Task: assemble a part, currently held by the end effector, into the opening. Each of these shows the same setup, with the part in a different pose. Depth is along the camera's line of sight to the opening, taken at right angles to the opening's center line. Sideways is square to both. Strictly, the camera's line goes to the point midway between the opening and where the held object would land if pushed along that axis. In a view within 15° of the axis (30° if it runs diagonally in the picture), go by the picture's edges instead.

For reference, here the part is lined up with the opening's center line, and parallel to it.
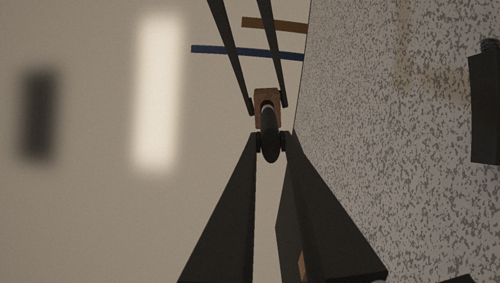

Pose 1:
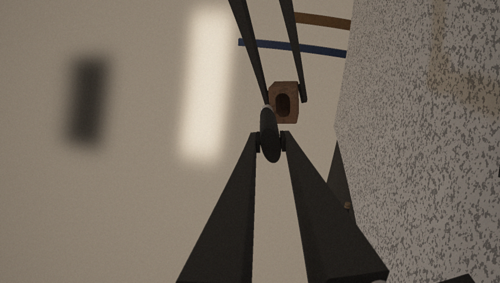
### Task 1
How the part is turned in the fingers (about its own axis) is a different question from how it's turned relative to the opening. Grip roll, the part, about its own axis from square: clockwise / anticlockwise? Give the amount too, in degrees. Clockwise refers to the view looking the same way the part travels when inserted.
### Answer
10° anticlockwise
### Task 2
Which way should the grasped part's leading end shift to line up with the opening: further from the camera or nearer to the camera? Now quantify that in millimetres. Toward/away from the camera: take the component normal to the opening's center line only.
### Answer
12.4 mm nearer
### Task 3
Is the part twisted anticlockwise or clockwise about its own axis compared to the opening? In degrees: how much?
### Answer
10° anticlockwise
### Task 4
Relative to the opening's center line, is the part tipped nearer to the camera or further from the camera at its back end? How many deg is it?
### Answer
6° nearer
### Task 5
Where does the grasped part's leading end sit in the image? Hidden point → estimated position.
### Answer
[267, 114]
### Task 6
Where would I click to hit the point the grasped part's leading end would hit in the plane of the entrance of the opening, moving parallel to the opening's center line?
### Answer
[268, 113]
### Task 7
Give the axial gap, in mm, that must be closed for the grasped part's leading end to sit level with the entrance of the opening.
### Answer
Unclear when looking along the axis: about 0 to 8 mm. A side view would settle it.

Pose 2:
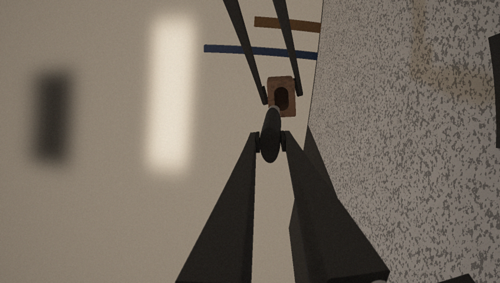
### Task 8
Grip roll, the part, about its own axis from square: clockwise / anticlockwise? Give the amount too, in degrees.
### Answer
0°
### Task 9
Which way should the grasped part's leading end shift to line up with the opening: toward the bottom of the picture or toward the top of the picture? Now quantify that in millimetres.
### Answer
13.0 mm up
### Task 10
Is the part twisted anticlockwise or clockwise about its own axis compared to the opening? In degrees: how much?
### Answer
1° clockwise
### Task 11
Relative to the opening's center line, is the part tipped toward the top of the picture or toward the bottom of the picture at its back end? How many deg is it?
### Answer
0°
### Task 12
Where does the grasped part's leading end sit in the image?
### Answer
[274, 115]
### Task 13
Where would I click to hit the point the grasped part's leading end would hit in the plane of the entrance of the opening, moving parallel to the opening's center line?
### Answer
[274, 114]
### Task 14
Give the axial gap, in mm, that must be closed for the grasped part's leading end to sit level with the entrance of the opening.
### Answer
Unclear when looking along the axis: about 0 to 9 mm. A side view would settle it.

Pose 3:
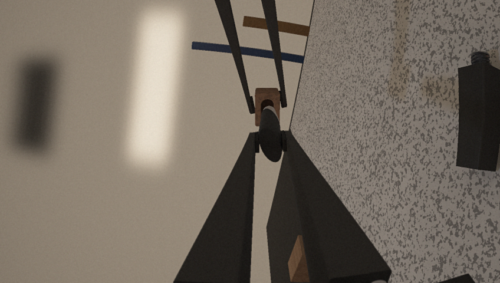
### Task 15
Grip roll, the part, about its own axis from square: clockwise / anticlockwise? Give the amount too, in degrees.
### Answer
19° anticlockwise
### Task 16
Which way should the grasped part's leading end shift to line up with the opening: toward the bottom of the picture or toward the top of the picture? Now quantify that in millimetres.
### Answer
1.1 mm down
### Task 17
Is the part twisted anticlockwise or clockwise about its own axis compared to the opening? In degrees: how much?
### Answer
22° anticlockwise
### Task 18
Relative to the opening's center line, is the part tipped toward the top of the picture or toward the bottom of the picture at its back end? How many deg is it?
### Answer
1° up
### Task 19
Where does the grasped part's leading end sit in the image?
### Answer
[271, 115]
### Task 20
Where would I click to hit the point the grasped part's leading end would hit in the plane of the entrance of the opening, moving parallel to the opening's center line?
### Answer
[270, 108]
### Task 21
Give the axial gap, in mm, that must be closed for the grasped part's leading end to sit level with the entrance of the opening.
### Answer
Unclear when looking along the axis: about 5 to 31 mm. A side view would settle it.

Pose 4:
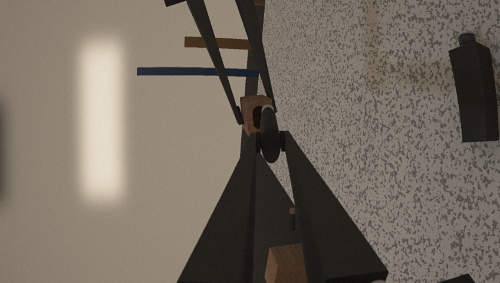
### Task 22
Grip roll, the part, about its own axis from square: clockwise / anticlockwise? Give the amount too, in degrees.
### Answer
0°
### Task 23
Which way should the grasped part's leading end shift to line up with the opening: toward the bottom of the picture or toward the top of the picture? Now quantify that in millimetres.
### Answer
3.9 mm down
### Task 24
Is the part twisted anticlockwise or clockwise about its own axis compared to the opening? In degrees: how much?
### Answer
1° clockwise
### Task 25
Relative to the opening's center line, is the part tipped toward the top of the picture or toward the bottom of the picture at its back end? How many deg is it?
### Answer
4° down
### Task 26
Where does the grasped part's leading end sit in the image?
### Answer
[267, 114]
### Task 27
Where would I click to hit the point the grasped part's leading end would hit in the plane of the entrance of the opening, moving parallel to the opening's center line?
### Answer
[266, 113]
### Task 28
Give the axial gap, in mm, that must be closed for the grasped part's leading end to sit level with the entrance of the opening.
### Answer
Unclear from this far: about 0 to 12 mm. A closer look would help.

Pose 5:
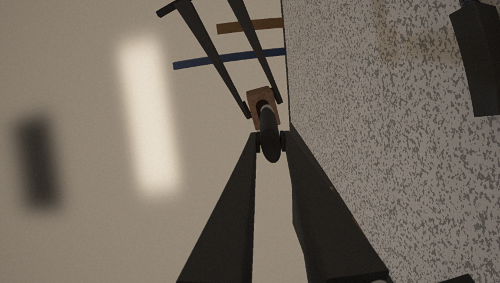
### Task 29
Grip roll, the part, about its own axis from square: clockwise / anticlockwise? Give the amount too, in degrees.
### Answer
9° anticlockwise
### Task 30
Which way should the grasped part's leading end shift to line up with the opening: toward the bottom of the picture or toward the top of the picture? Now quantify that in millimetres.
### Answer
0.8 mm up
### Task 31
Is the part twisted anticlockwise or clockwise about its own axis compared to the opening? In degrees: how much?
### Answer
2° clockwise
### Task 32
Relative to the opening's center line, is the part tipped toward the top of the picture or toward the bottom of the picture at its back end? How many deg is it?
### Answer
1° down
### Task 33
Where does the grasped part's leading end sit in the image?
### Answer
[267, 114]
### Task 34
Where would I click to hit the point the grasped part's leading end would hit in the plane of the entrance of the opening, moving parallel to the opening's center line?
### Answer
[266, 111]
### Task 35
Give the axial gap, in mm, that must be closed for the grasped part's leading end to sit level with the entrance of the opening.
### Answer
Unclear when looking along the axis: about 0 to 15 mm. A side view would settle it.
